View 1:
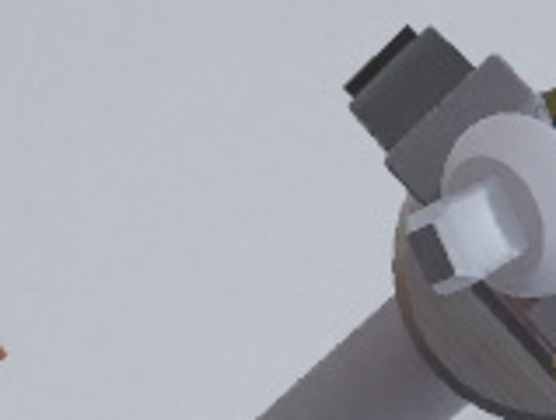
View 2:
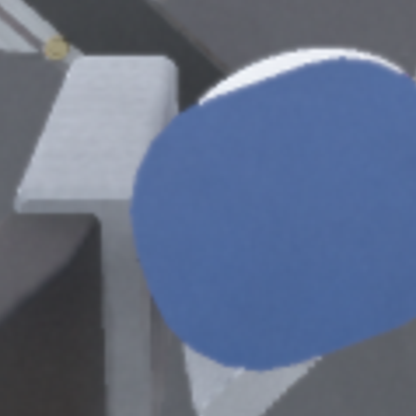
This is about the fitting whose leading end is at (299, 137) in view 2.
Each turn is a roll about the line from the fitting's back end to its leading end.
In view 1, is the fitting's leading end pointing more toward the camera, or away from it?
toward
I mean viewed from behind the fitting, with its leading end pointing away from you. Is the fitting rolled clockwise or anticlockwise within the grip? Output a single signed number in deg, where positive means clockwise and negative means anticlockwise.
-20
